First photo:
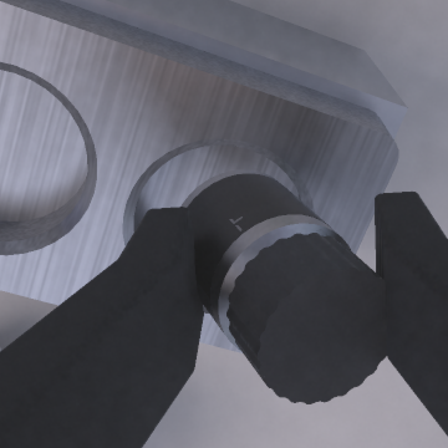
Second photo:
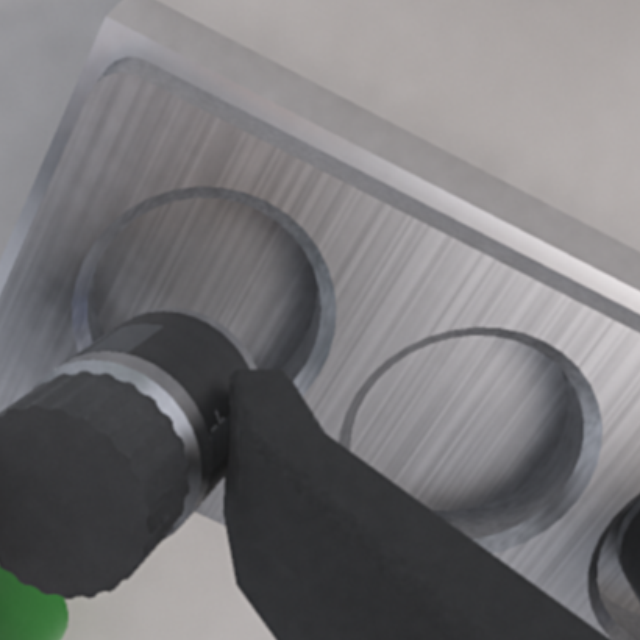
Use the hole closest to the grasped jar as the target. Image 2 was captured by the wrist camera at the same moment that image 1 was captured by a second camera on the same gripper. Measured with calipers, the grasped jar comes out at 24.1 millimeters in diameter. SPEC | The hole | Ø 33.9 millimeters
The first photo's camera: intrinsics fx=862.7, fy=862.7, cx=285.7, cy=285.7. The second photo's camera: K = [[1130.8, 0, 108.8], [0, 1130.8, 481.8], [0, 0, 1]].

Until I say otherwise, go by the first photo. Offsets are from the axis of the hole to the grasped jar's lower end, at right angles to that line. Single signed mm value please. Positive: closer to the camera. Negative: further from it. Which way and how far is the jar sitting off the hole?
6.0

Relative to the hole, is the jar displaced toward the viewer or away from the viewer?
Toward the viewer

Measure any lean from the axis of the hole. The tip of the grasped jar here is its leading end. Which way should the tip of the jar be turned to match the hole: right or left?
Right

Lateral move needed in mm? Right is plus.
-2.0 mm

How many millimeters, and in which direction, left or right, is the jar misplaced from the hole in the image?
2.0 mm, right

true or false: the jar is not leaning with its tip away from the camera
true

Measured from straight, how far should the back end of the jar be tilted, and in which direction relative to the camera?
2°, toward the camera
